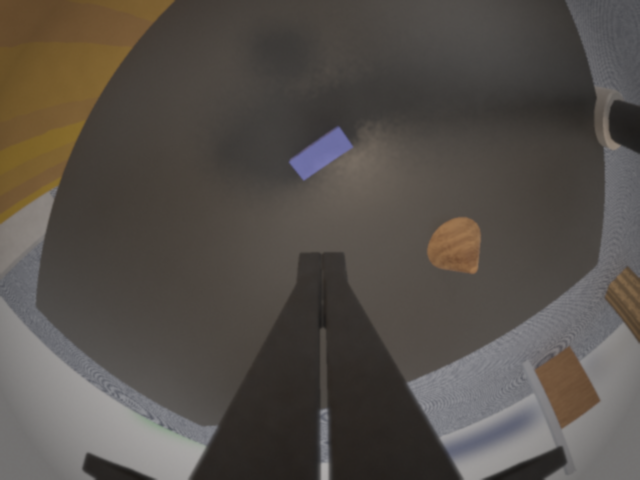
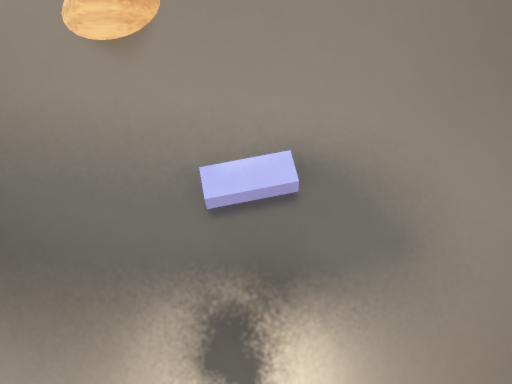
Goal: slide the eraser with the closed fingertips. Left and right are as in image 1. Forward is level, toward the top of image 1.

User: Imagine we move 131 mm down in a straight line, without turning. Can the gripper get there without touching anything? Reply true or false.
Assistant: true
